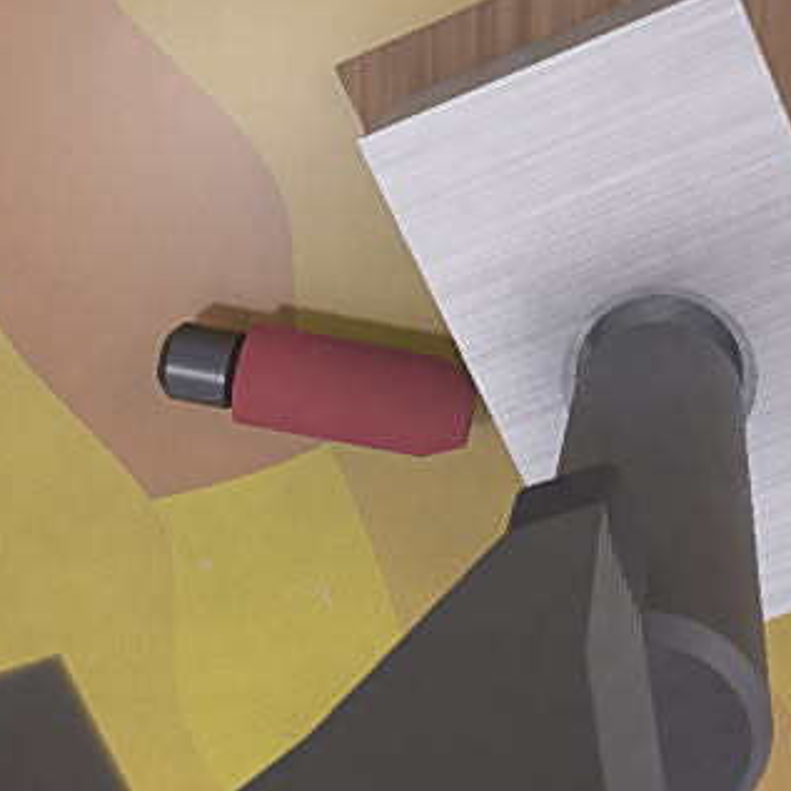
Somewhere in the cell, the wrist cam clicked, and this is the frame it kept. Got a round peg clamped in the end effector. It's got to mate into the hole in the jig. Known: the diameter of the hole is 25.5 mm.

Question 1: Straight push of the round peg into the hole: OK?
Yes. It's lined up and straight, so push it straight in.
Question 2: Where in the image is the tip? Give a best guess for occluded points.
[658, 397]
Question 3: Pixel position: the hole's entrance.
[659, 379]
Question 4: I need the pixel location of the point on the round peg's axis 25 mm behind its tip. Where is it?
[654, 465]
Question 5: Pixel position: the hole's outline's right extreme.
[744, 384]
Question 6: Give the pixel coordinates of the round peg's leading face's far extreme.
[654, 462]
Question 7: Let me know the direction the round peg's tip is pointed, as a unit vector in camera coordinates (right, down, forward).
[0.00, -0.29, 0.96]
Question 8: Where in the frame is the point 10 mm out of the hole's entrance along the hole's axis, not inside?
[658, 403]
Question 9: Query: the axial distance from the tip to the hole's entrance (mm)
6.9
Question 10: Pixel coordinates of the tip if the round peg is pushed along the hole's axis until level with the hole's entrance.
[659, 381]
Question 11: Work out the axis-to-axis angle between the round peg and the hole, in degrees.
0
